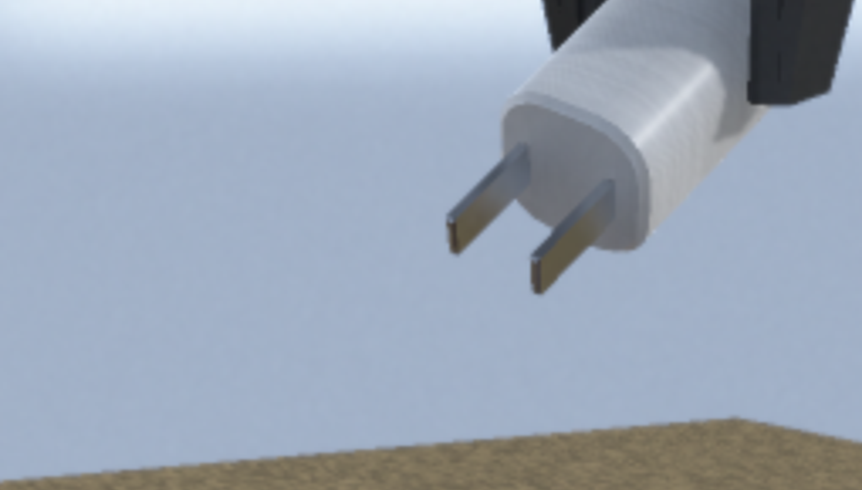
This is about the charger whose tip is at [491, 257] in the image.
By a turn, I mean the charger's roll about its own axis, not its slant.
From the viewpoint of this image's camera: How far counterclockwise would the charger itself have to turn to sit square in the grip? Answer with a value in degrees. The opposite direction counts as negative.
20

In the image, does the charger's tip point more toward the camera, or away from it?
toward

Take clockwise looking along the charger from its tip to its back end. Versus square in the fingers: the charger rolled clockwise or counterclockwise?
clockwise

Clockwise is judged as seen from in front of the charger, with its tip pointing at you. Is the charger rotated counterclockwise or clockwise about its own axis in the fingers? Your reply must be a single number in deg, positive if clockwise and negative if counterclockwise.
20

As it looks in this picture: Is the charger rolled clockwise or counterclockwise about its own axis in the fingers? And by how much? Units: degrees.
20 degrees clockwise
